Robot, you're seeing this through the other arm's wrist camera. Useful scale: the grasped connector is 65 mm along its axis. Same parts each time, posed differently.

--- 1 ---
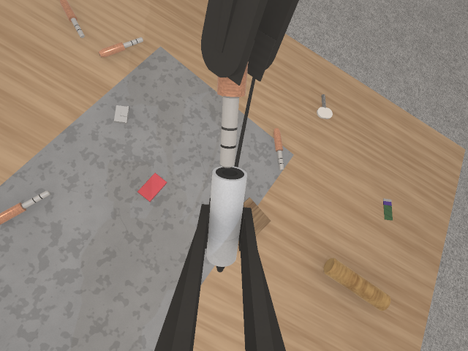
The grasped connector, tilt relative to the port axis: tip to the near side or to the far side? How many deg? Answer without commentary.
0°
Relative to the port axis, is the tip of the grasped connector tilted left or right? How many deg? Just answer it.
2° right
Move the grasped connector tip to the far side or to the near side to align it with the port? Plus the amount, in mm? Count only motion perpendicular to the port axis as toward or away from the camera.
0.7 mm to the far side
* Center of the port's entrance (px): [229, 172]

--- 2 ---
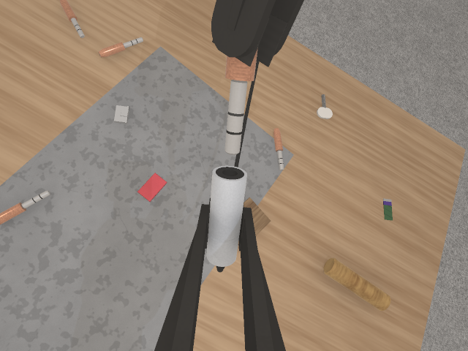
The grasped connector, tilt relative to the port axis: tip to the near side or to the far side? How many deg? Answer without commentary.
0°
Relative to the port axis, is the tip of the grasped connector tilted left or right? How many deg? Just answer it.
0°
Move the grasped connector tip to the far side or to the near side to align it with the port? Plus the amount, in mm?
0.0 mm
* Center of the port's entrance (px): [229, 172]

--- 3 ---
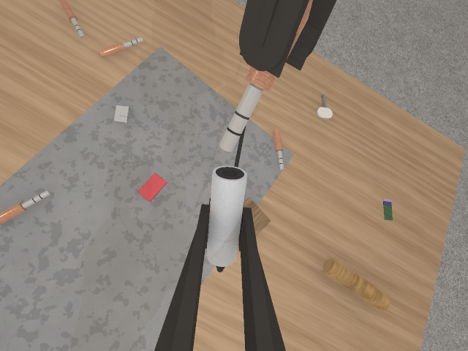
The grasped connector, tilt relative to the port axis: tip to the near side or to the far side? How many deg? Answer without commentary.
1° to the near side
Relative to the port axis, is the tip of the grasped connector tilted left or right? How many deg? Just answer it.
20° left
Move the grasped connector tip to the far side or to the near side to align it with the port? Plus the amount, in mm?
2.8 mm to the near side
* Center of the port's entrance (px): [229, 172]

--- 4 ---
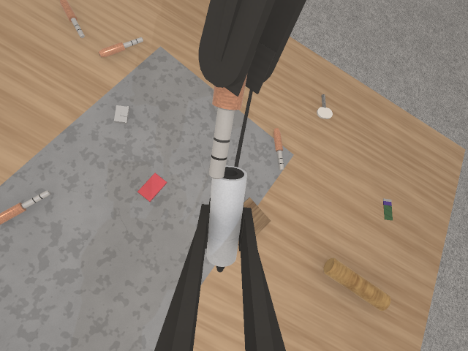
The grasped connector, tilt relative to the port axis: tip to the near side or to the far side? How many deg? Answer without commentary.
1° to the far side
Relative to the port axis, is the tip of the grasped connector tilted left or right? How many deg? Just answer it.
4° left
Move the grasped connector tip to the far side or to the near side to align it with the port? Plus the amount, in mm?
5.6 mm to the far side
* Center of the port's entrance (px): [229, 172]

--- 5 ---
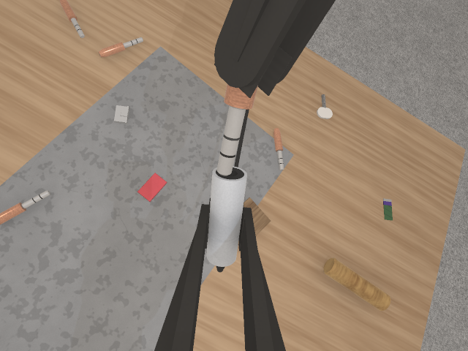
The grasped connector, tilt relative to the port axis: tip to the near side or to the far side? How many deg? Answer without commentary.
4° to the far side
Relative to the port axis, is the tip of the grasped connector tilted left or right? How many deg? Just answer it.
6° left
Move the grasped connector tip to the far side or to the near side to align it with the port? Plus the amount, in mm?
3.6 mm to the far side
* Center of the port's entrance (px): [229, 172]

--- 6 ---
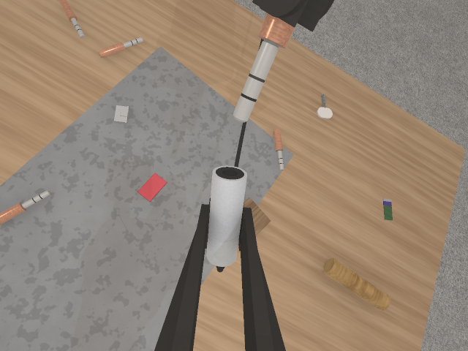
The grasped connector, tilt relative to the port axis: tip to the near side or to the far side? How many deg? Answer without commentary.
2° to the near side
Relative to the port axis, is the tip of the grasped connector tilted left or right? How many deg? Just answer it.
17° left
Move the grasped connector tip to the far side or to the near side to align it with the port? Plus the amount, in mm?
1.2 mm to the far side
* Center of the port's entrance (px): [229, 172]

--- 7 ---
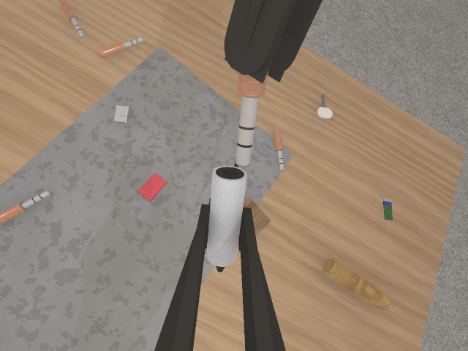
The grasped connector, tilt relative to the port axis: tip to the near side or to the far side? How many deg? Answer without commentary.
0°
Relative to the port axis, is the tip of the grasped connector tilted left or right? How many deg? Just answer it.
0°
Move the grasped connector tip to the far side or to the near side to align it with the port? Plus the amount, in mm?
1.0 mm to the near side
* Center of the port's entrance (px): [229, 172]

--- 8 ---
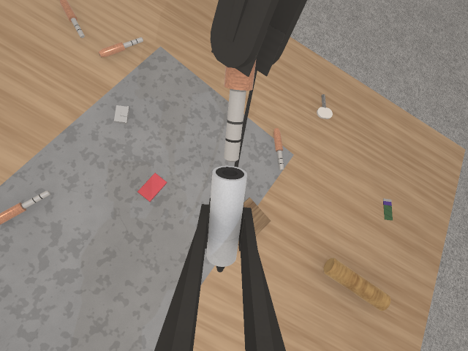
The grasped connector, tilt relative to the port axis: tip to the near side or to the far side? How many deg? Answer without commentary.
0°
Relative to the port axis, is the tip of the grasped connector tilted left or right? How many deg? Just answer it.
0°
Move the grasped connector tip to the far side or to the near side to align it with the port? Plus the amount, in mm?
0.1 mm to the near side
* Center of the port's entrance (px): [229, 172]
